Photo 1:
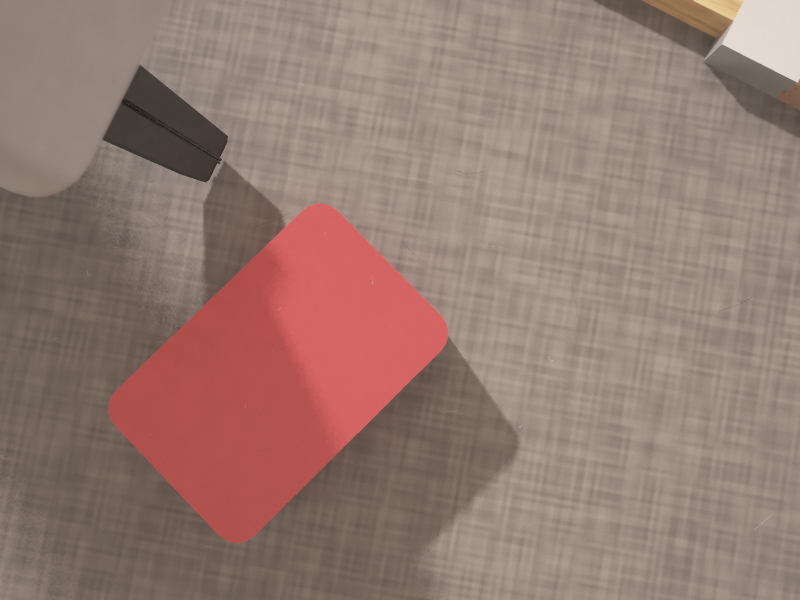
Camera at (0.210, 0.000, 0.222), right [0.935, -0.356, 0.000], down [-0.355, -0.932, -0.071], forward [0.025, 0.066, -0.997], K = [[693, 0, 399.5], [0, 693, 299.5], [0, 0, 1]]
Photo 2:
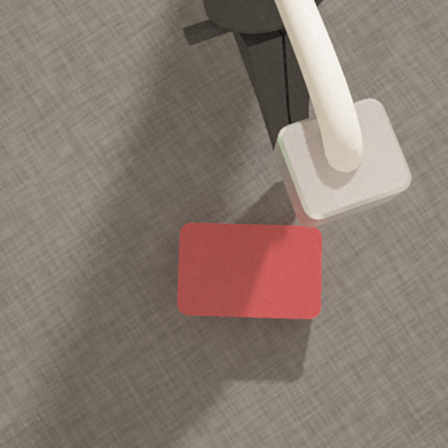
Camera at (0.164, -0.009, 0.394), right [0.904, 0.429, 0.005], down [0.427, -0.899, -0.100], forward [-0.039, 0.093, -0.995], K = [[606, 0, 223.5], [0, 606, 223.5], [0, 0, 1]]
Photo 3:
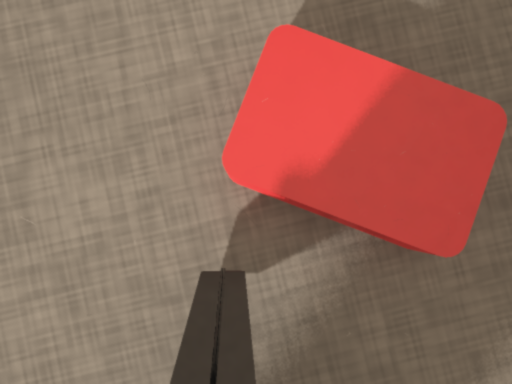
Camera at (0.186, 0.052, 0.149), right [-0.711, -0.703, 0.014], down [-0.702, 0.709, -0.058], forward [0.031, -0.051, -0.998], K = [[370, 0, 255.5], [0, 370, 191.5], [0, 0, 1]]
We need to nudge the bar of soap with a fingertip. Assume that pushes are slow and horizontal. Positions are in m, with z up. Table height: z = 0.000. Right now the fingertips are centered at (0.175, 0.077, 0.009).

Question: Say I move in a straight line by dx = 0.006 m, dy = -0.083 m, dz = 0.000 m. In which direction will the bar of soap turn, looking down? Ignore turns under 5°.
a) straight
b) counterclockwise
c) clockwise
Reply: c

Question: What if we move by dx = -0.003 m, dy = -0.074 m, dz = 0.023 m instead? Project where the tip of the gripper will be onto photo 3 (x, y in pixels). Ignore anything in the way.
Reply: (388, 135)

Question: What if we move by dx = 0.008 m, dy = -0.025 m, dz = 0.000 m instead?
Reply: (255, 217)
